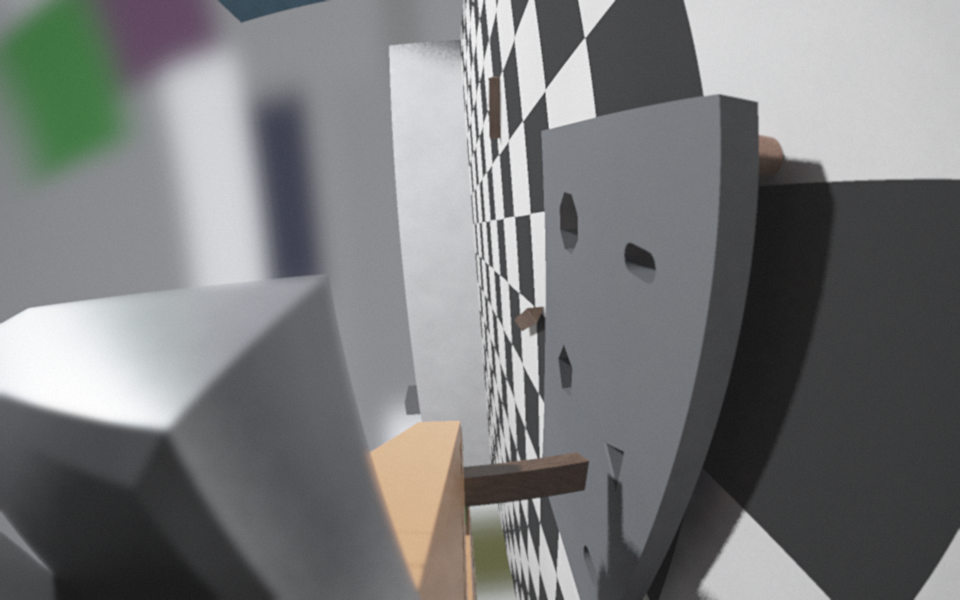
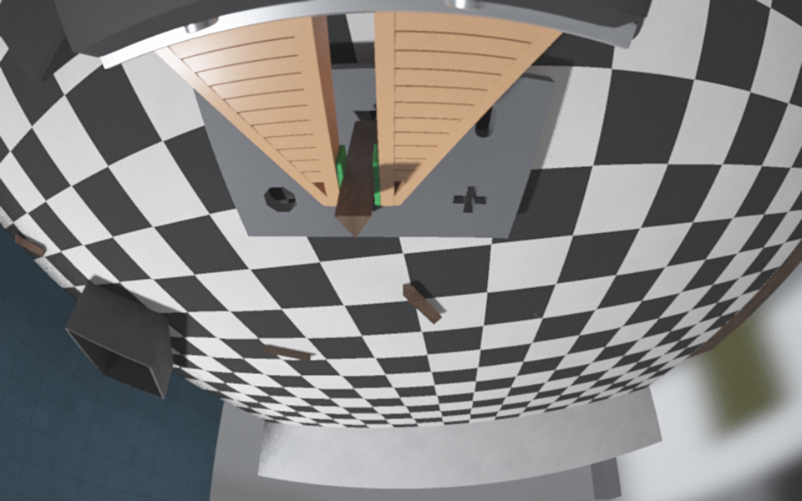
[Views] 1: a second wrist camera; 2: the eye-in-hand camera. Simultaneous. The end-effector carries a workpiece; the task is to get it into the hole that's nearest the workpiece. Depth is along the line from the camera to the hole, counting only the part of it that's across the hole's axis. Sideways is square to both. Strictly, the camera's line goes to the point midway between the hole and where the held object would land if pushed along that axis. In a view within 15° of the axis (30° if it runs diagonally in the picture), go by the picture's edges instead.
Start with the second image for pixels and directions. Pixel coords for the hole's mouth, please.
[369, 118]
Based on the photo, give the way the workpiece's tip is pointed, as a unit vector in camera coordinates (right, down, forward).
[0.00, -0.76, 0.65]
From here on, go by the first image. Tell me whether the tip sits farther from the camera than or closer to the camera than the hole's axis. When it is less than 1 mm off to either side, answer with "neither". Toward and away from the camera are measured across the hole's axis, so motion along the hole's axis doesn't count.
neither
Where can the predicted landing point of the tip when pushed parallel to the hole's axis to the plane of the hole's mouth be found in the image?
[614, 461]
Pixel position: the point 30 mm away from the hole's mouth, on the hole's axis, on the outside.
[454, 484]
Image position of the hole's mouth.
[614, 461]
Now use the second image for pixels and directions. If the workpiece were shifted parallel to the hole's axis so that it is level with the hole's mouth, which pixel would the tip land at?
[369, 118]
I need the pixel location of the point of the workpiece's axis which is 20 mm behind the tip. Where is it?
[362, 162]
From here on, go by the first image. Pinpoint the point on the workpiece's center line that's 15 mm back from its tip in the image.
[503, 479]
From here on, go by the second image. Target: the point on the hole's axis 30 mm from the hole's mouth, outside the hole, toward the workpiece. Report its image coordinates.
[361, 171]
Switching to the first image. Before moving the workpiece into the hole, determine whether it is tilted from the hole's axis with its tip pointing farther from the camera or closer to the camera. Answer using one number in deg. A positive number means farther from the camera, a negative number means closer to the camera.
0.0
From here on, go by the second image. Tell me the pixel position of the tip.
[368, 127]
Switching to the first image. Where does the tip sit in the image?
[583, 467]
